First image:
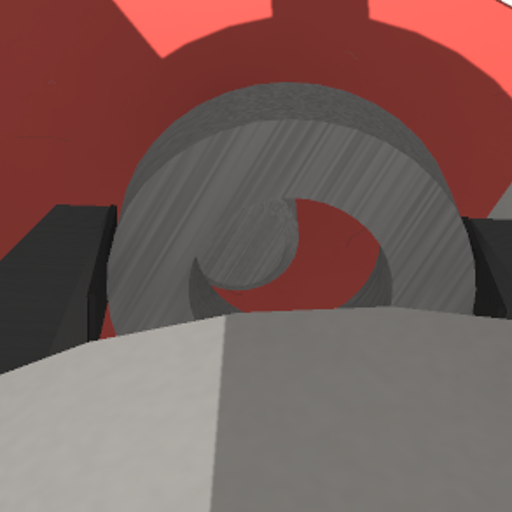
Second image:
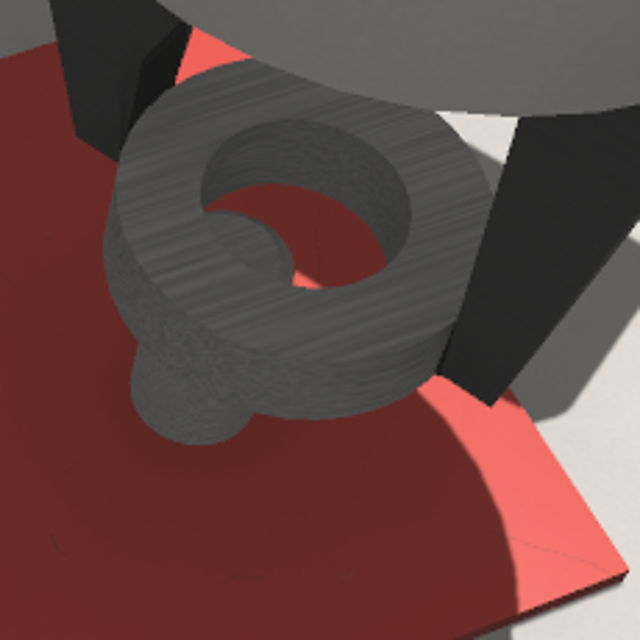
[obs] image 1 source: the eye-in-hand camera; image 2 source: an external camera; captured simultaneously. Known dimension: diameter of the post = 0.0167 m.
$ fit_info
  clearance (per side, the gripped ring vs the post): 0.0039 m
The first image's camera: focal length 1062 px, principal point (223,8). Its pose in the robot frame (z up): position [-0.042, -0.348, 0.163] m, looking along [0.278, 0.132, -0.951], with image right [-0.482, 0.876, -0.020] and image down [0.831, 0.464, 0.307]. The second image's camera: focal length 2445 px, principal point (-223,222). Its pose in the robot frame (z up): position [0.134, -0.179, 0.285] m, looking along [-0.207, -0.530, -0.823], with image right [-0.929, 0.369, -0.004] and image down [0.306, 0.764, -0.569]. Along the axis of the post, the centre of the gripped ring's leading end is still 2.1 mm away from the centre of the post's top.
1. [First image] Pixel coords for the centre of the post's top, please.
(237,244)
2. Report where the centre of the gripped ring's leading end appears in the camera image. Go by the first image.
(286,239)
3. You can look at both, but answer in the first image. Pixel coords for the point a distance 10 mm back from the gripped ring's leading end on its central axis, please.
(289,279)
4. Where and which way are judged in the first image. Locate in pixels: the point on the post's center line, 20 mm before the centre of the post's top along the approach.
(235,334)
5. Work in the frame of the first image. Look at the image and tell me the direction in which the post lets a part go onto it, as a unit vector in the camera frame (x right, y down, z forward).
[0.02, -0.31, 0.95]
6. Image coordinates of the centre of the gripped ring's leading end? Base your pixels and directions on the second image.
(286,264)
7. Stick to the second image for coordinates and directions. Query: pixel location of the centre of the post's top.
(228,256)
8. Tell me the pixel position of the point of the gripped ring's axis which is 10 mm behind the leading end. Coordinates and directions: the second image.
(301,215)
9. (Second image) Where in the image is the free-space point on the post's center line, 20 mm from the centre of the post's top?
(254,160)
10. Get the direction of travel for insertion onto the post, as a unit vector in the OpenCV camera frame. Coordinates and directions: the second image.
[0.00, 0.57, 0.82]
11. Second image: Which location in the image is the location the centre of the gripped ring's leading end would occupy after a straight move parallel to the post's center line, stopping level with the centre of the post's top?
(283,274)
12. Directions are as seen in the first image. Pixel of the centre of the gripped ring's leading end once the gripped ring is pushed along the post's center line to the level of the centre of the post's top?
(286,231)
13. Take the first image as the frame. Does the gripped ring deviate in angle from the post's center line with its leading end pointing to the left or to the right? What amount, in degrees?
0°
